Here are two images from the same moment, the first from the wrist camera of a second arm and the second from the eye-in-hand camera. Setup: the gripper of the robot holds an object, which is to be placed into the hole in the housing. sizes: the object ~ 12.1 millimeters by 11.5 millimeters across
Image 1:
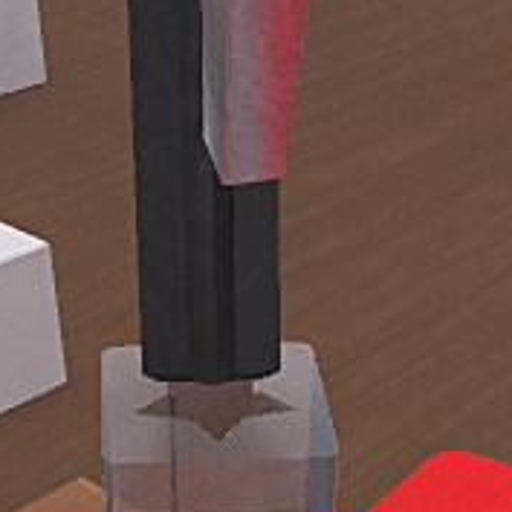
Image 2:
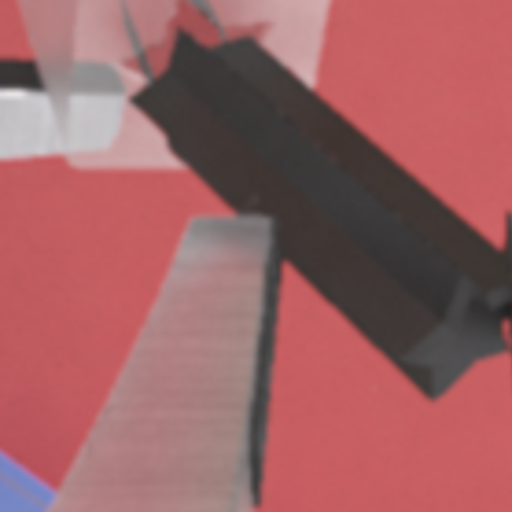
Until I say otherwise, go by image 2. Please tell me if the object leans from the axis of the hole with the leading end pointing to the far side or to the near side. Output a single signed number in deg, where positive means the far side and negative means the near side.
-10
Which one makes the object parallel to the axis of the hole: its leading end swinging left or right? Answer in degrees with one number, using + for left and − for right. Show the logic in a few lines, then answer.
Leading end at [187, 79]
30 mm back along its center line: [406, 278]
If it were straight, that would be at [281, 295]
The difference has a component of 123.7 px right
At about 13.79 px/mm, that's 123.7 / 13.79 = 9.0 mm
Its back end leans asin(9.0 / 30) = 17° that way, so its leading end points left
Answer: -17
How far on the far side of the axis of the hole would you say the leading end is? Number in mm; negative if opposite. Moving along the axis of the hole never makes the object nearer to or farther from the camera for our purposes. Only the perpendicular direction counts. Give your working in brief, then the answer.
Image 2: leading end at [187, 79], hole at [198, 66]
Image 1: leading end at [209, 378], hole at [214, 398]
Let g be the gap along the axis, d the offset away from image 2's camera, and s the offset to the right in image 2
s ≈ -1.2 mm
In image 2 it looks 0.6 mm out along the axis: 0.54 g + 0.84 d + 0.01 s = 0.6
In image 1 it looks 1.8 mm out along the axis: 0.87 g + 0.25 d + 0.42 s = 1.8
Solving: g = 3.0 mm, d = -1.2 mm
Answer: -1.2
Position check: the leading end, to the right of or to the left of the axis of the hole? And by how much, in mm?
1.2 mm left
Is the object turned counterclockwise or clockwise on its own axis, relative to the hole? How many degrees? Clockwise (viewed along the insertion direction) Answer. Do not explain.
2° counterclockwise
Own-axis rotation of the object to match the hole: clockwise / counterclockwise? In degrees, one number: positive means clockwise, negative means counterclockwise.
2
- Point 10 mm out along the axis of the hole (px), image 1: [213, 295]
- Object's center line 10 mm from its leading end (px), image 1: [207, 261]
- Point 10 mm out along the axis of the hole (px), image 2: [226, 129]
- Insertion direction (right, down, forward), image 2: [-0.35, -0.62, 0.70]
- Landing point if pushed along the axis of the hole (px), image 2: [180, 61]
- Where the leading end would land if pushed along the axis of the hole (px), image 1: [209, 407]
